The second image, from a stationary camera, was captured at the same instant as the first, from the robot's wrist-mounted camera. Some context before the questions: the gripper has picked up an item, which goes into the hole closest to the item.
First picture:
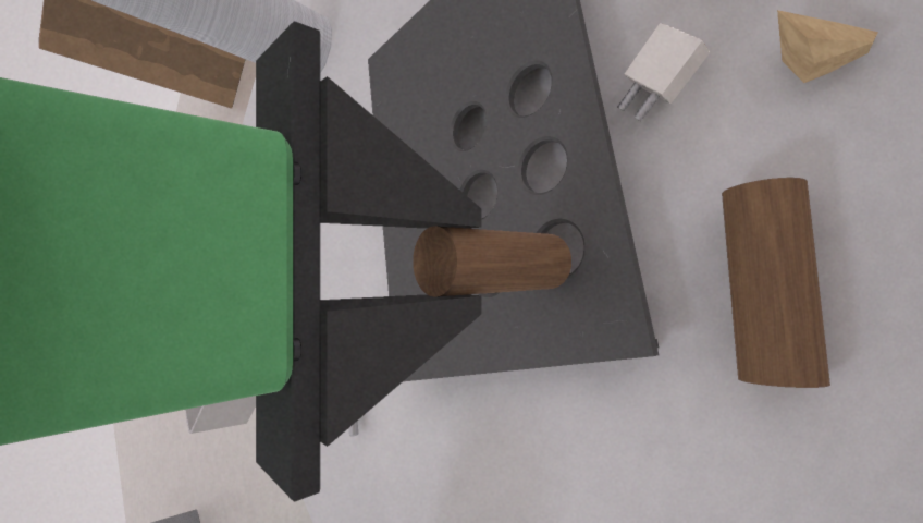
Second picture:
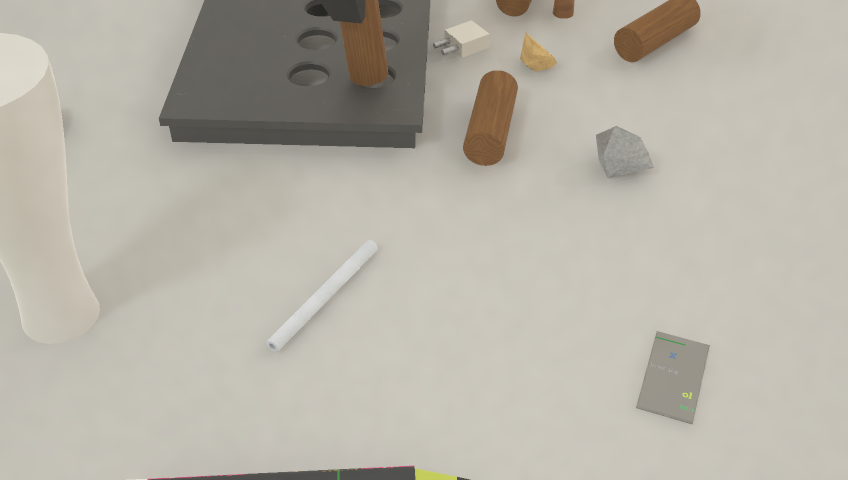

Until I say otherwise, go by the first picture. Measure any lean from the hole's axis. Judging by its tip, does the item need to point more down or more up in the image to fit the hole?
down

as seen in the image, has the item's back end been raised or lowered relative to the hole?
it's been lowered.

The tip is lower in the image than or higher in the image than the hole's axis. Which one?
Lower

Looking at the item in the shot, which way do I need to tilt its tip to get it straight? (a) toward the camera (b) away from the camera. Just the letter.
b

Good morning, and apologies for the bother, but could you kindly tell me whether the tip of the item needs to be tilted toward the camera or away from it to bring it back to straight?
Away
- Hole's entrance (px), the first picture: (556, 249)
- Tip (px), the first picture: (548, 261)
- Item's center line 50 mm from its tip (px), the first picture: (441, 261)
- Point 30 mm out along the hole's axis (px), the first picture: (506, 239)
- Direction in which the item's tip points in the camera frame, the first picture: [0.74, 0.00, 0.67]
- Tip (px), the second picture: (368, 73)
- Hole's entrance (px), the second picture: (374, 75)
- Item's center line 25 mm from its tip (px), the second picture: (362, 32)
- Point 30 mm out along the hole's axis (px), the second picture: (372, 23)
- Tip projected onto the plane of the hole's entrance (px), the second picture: (369, 79)
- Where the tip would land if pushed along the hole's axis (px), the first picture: (553, 262)
